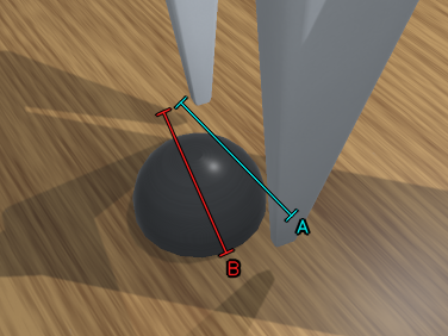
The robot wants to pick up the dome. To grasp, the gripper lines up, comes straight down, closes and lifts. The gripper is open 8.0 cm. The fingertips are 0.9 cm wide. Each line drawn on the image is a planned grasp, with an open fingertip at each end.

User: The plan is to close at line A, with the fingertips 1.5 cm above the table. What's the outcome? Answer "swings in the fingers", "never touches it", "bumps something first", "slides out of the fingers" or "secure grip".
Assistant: slides out of the fingers
